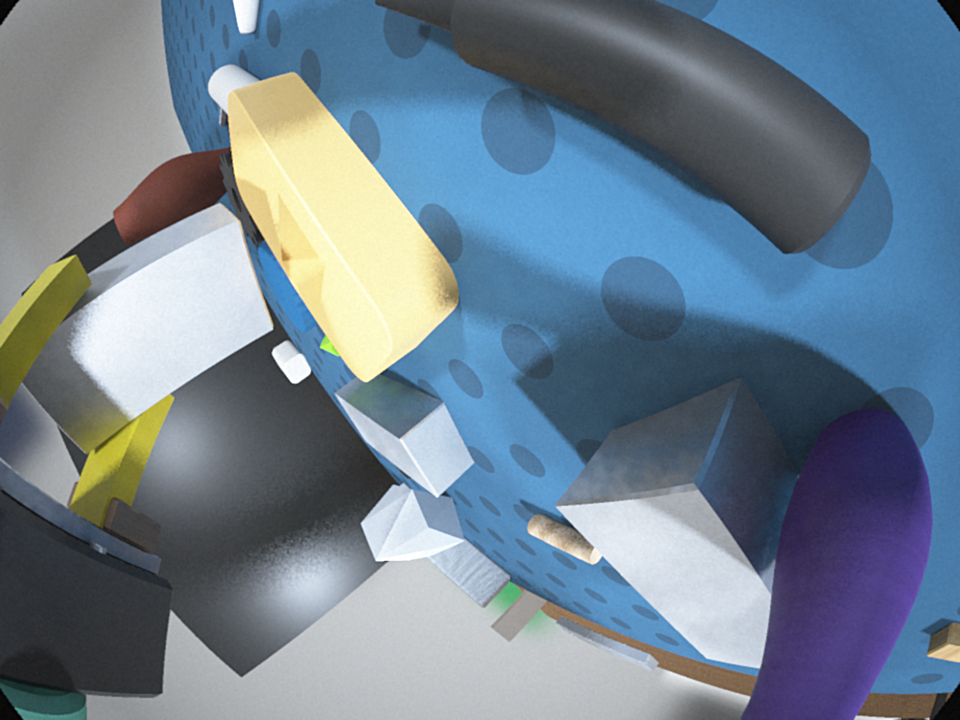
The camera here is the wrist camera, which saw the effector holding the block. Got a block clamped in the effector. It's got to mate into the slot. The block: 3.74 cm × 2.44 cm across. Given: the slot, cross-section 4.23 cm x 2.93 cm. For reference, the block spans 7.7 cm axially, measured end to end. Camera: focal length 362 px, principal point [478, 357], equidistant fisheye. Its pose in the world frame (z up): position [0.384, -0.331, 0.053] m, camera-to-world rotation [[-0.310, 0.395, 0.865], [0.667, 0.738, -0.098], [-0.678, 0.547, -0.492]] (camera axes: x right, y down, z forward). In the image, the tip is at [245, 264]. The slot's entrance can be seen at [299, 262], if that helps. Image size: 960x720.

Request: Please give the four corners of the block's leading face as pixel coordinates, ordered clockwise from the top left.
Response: [223, 204], [240, 221], [273, 325], [251, 296]
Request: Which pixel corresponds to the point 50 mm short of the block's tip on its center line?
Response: [111, 343]
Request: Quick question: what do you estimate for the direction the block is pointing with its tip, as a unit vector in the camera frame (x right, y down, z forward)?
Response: [0.67, -0.49, 0.55]
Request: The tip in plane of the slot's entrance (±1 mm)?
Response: No
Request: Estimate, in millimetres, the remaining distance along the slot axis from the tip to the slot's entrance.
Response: 17 mm
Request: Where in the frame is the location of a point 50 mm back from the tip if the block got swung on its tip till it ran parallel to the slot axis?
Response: [118, 353]
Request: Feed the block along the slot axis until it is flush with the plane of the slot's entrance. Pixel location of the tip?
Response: [290, 240]
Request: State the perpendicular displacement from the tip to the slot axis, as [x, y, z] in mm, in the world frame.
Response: [6.9, 5.0, 0.0]
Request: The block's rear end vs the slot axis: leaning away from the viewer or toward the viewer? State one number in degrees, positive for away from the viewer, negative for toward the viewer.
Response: -2
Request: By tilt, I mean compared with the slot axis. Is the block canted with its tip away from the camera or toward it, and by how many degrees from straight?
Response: Tip away from the camera, 2°
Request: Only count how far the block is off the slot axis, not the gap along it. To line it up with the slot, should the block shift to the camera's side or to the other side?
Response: the other side
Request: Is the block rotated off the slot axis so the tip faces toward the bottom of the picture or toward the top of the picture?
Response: Down
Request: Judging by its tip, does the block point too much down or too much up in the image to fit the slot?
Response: down
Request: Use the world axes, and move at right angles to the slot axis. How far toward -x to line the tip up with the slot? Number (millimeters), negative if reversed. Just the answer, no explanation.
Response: -7
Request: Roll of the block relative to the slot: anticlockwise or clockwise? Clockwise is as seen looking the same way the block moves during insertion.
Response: Anticlockwise
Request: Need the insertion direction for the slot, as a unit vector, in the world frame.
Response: [0.00, 0.00, -1.00]
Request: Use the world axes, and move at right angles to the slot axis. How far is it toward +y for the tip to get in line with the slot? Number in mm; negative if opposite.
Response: 5
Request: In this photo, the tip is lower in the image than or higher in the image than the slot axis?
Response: Higher
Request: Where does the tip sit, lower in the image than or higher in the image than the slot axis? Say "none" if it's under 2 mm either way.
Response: Higher
